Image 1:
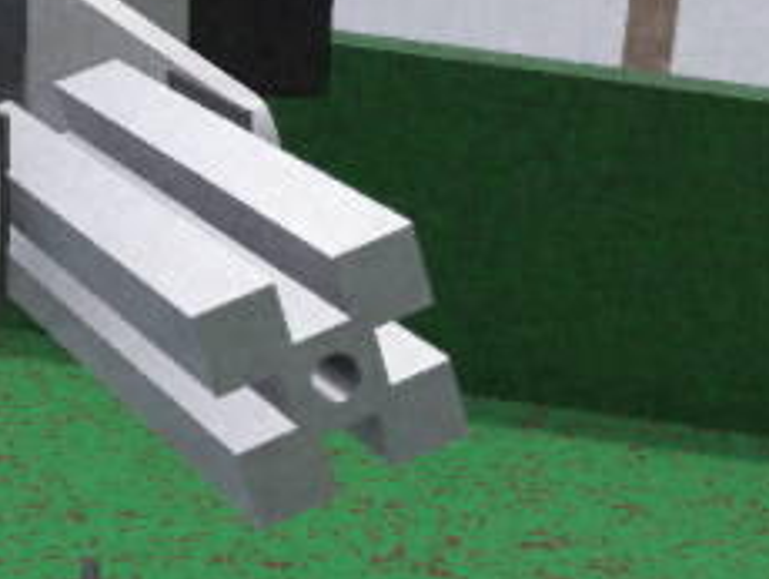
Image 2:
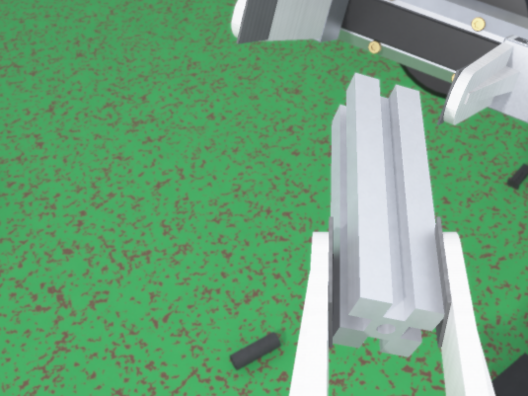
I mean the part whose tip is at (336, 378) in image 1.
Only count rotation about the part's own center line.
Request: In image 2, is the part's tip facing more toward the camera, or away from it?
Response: Away
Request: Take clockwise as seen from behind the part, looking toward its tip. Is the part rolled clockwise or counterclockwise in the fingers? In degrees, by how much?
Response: 19.9° clockwise
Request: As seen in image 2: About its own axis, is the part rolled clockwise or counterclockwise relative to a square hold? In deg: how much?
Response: 19.9° clockwise
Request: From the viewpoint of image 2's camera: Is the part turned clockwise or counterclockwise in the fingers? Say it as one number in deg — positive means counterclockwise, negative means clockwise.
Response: -19.9
